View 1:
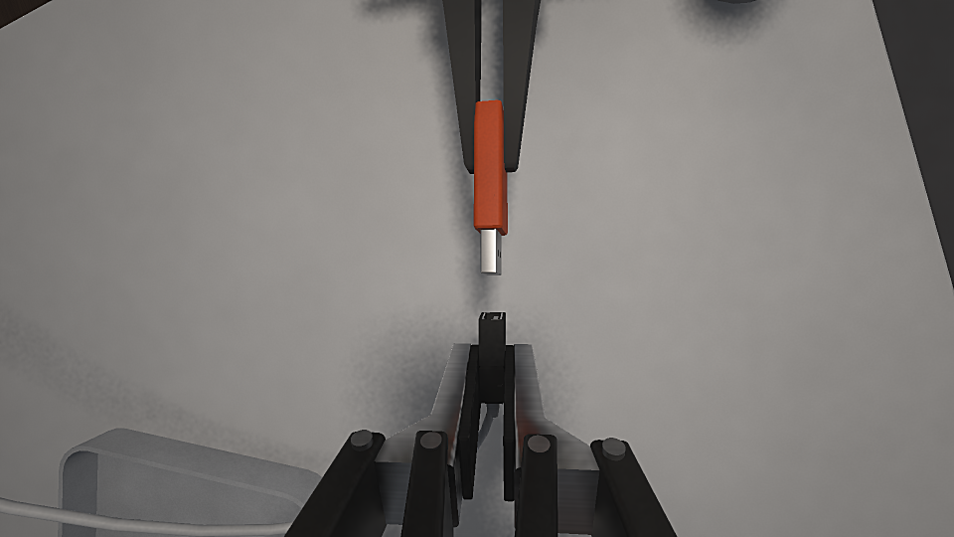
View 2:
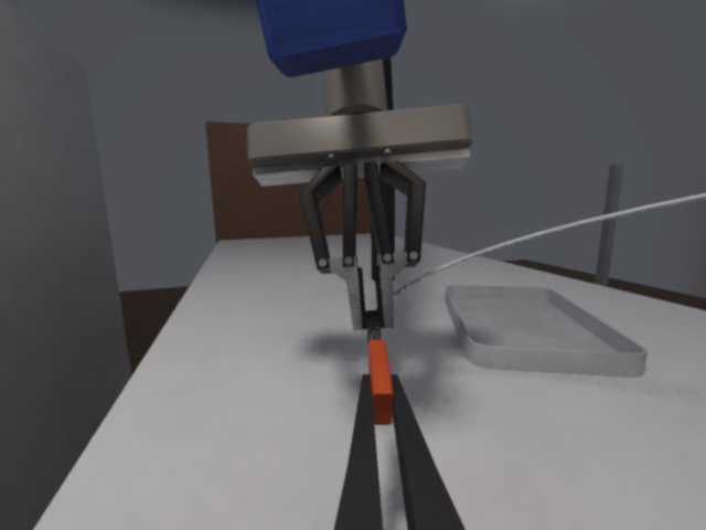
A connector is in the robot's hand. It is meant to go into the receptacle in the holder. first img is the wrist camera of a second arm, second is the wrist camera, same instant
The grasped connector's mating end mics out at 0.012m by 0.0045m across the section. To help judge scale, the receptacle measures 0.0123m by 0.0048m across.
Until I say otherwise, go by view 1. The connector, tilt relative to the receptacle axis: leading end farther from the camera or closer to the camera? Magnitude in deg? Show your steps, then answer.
If it were straight, the connector would be seen about 87° from end-on
It's seen about 93° from end-on
Its tail end leans 93 - 87 = 6° farther from the camera, so its leading end points closer to the camera
=> 6° closer
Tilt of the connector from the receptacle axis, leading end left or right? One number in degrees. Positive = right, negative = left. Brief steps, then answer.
Leading end at (491, 274)
30 mm back along its center line: (491, 169)
If it were straight, that would be at (491, 166)
The difference has a component of 0.4 px right
At about 3.55 px/mm, that's 0.4 / 3.55 = 0.1 mm
Its tail end leans asin(0.1 / 30) = 0° that way
=> 0
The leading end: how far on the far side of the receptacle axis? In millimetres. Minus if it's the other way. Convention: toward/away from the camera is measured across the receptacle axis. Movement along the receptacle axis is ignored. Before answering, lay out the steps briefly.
View 1: leading end at (491, 274), receptacle at (492, 315)
View 2: leading end at (375, 340), receptacle at (374, 338)
Let g be the gap along the axis, d the offset away from view 1's camera, and s the offset to the right in view 1
s ≈ -0.3 mm
In view 1 it looks 11.7 mm out along the axis: 0.99 g + 0.15 d = 11.7
In view 2 it looks 0.8 mm out along the axis: 0.44 g + 0.9 d + 0.01 s = 0.8
Solving: g = 12.6 mm, d = -5.3 mm
=> -5.3
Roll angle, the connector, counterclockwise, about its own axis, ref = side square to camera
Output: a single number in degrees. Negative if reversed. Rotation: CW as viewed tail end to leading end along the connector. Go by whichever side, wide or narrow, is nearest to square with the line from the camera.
-7
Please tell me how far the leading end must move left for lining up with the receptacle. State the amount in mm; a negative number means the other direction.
-0.3
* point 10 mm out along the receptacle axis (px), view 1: (492, 282)
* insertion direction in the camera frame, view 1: [0.01, 1.00, 0.05]
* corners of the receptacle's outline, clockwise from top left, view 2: (369, 328), (378, 328), (379, 348), (370, 349)
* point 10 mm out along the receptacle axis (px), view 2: (375, 347)
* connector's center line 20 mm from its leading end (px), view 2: (377, 365)
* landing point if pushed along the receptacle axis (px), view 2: (373, 329)
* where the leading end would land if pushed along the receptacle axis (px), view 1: (491, 318)
